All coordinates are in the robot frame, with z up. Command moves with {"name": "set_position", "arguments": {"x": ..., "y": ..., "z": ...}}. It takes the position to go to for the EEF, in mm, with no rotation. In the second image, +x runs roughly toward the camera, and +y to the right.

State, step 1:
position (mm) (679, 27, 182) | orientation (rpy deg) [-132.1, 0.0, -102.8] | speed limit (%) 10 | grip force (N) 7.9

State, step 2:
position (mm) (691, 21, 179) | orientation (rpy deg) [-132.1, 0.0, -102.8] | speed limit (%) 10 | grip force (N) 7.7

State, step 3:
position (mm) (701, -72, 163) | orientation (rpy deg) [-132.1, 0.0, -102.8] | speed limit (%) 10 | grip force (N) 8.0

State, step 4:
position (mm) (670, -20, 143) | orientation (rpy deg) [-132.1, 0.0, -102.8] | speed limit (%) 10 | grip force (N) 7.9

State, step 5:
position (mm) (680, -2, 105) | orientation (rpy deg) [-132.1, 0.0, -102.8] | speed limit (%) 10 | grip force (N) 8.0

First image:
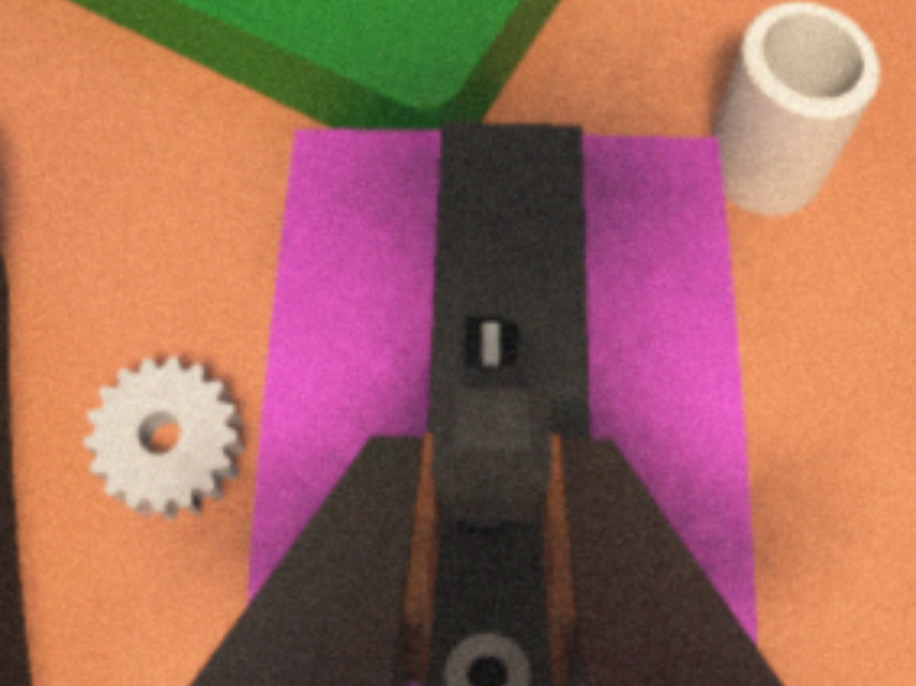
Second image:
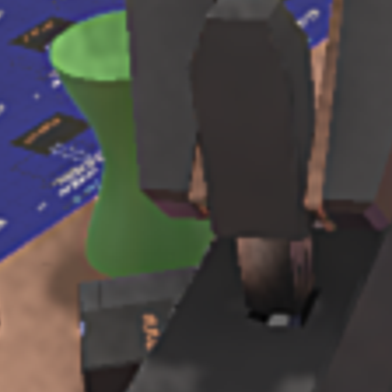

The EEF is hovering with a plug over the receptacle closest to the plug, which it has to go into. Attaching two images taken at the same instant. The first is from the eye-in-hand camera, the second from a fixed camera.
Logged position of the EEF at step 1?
(679, 27, 182)

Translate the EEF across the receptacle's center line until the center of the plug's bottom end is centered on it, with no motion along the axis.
{"name": "set_position", "arguments": {"x": 680, "y": -2, "z": 105}}

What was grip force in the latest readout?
8.0 N

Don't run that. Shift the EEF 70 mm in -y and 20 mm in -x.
{"name": "set_position", "arguments": {"x": 660, "y": -72, "z": 105}}
